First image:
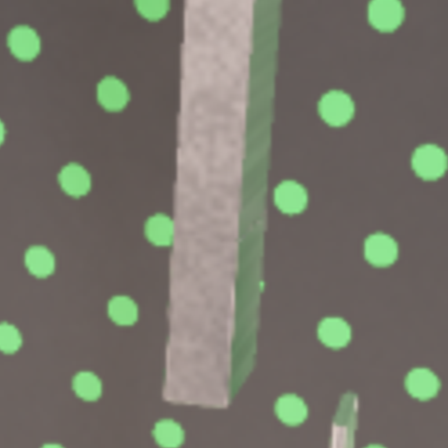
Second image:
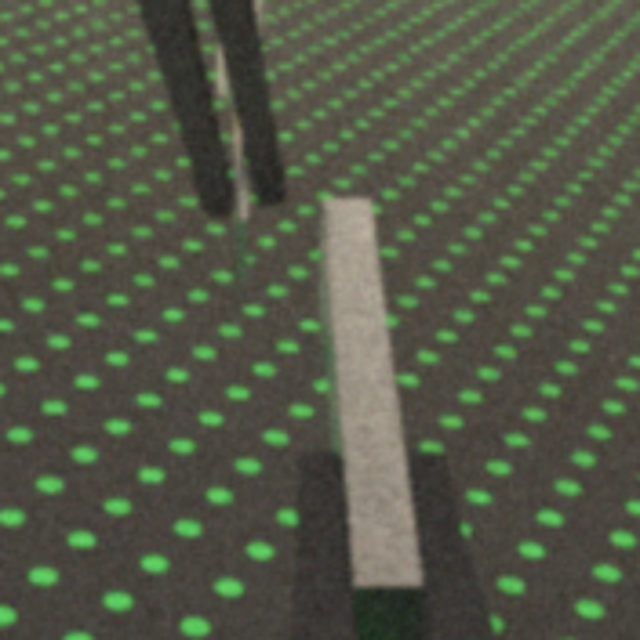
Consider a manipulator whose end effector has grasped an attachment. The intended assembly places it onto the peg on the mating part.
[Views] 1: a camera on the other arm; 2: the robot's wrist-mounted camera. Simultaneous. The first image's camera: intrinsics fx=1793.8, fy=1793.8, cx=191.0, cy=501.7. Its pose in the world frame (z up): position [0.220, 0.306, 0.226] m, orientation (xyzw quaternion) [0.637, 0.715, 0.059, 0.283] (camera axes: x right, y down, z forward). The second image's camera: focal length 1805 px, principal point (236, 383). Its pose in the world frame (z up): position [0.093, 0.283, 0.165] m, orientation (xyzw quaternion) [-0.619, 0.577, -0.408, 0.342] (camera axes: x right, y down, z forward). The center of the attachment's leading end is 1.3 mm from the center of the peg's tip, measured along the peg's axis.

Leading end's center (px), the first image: (210, 383)
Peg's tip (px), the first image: (345, 409)
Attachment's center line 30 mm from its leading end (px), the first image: (233, 29)
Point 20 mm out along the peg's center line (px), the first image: (365, 180)
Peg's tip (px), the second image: (241, 251)
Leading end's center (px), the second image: (344, 247)
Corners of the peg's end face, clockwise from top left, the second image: (234, 219), (246, 219), (247, 283), (236, 283)
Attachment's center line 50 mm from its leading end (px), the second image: (371, 509)
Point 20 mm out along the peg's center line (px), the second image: (241, 336)
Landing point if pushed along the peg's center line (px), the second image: (343, 242)
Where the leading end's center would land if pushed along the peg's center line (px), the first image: (209, 397)
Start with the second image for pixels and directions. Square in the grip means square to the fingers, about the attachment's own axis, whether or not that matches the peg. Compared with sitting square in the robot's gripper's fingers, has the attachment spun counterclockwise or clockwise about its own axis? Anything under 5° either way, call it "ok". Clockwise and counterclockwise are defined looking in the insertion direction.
ok
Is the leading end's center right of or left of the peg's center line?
Right
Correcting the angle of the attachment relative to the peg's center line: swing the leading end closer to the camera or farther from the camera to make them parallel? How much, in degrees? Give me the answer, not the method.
Farther, 2°
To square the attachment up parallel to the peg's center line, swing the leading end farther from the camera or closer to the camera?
Farther
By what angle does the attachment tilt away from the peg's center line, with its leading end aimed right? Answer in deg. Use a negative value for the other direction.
0
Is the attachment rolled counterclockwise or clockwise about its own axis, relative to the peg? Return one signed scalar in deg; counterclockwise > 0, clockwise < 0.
-1
